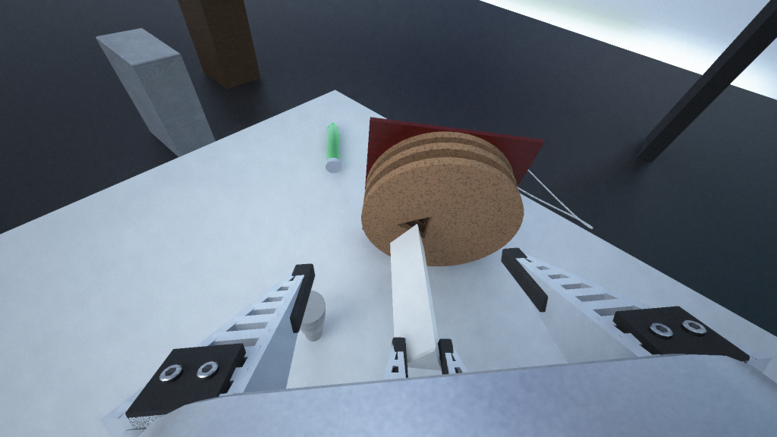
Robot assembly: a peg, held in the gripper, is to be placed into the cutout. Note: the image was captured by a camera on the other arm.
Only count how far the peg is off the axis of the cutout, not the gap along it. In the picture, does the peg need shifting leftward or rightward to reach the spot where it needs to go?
It needs shifting rightward.
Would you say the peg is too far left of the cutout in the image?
Yes
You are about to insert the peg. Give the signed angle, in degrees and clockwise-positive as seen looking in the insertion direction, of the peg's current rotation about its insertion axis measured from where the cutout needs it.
-21°
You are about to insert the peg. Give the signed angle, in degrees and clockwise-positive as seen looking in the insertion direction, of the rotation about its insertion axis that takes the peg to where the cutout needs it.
+21°
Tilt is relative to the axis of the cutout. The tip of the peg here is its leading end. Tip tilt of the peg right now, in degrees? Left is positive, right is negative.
+5°
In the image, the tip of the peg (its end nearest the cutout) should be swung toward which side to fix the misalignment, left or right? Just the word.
right
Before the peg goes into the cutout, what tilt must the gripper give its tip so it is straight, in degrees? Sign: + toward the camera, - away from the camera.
+9°
